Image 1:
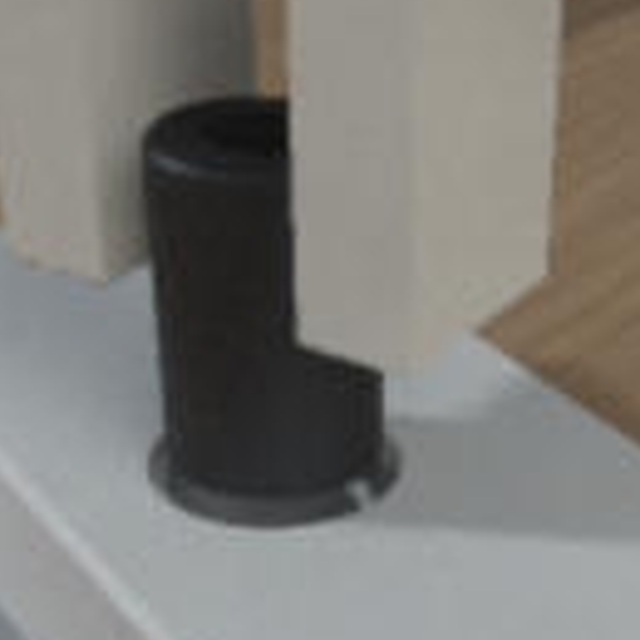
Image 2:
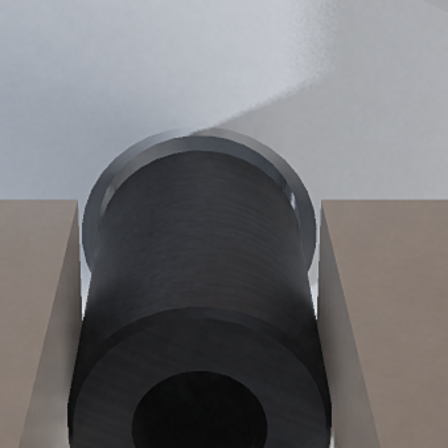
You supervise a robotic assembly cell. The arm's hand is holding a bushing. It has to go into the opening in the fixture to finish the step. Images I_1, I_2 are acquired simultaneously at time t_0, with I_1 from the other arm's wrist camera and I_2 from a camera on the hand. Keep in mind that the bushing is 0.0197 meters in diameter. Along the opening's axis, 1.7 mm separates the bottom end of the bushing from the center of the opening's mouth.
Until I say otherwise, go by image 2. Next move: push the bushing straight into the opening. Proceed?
Yes. It's lined up and straight, so slide it straight in.
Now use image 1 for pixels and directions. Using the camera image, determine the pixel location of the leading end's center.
(275, 444)
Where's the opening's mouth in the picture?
(275, 460)
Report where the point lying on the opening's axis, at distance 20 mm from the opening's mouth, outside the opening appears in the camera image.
(267, 257)
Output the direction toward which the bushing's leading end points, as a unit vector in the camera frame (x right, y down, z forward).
[-0.05, 0.82, 0.57]
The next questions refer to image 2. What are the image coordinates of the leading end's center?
(199, 244)
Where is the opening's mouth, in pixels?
(199, 236)
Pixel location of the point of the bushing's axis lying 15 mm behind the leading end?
(199, 326)
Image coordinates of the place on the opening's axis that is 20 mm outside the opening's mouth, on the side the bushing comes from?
(199, 347)
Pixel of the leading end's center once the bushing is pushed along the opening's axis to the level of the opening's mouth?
(199, 235)
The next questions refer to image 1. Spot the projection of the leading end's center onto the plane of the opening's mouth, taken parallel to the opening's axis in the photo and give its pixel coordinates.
(276, 460)
